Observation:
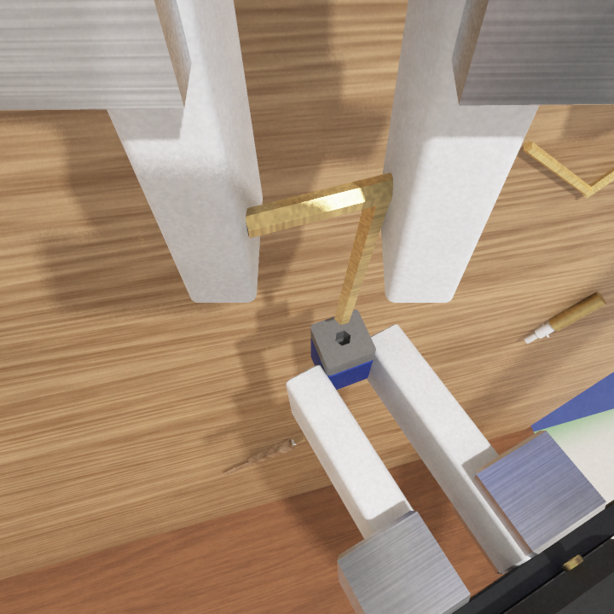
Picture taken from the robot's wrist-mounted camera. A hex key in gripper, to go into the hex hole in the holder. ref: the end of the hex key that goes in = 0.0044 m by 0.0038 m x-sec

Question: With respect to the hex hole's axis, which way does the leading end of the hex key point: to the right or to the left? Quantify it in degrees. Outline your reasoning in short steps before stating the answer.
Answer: Leading end at (342, 317)
50 mm back along its center line: (370, 223)
If it were straight, that would be at (356, 197)
The difference has a component of 16.7 px to the right
At about 5.82 px/mm, that's 16.7 / 5.82 = 2.9 mm
Its back end leans asin(2.9 / 50) = 3° that way, so its leading end points to the left
=> left, 3°
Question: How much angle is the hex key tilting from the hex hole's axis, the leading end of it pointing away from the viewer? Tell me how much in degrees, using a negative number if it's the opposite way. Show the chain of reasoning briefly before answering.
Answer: If it were straight, the hex key would be seen about 25° from end-on
It's seen about 20° from end-on
Its back end leans 25 - 20 = 5° toward the viewer, so its leading end points away from the viewer
=> 5
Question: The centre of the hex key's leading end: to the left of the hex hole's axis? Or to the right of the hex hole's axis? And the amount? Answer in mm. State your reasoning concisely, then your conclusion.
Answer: Leading end at (342, 317), hex hole at (343, 338)
Gap along the axis ≈ 11.1 mm
Pushed straight in, it lands at (340, 334)
Its miss has a component of 3.1 px to the left
Scale that way ≈ 3.65 px/mm
Offset = 3.1 / 3.65 = 0.8 mm
=> left, 0.8 mm
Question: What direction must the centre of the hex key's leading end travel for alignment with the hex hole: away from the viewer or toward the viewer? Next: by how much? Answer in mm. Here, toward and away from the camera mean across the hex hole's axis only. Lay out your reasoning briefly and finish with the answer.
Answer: Leading end at (342, 317), hex hole at (343, 338)
Gap along the axis ≈ 11.1 mm
Pushed straight in, it lands at (340, 334)
Its miss has a component of 3.6 px away from the viewer
Scale that way ≈ 3.35 px/mm
Offset = 3.6 / 3.35 = 1.1 mm
=> toward, 1.1 mm
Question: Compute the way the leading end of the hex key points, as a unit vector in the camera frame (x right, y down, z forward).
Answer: [-0.03, 0.34, 0.94]
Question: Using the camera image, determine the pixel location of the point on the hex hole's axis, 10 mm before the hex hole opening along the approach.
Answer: (344, 323)
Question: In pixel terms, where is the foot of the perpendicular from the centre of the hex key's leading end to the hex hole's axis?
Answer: (345, 321)
